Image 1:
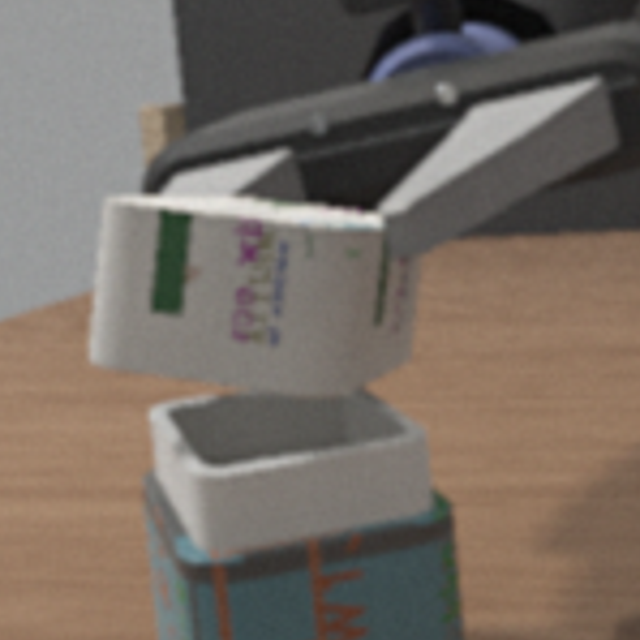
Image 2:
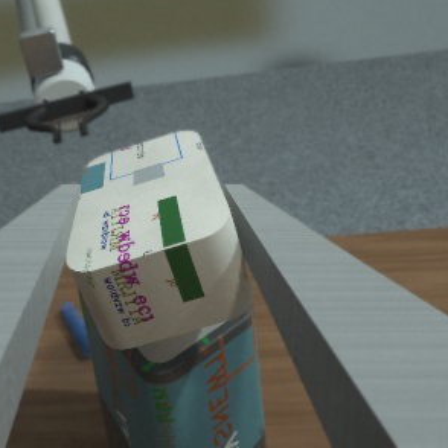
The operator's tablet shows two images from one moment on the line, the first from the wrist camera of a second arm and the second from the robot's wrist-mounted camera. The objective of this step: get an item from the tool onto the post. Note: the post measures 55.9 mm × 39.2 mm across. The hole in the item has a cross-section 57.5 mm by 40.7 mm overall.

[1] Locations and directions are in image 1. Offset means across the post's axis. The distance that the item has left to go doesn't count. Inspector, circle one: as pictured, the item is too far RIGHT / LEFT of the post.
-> Left

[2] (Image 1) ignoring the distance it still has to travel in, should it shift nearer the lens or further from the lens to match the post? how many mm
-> nearer the lens, 11.7 mm

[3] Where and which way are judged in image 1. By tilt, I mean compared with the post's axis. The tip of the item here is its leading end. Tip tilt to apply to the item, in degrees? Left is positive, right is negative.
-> -12°

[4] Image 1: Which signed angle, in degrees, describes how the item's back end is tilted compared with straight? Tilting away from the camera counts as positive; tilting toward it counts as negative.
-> +2°
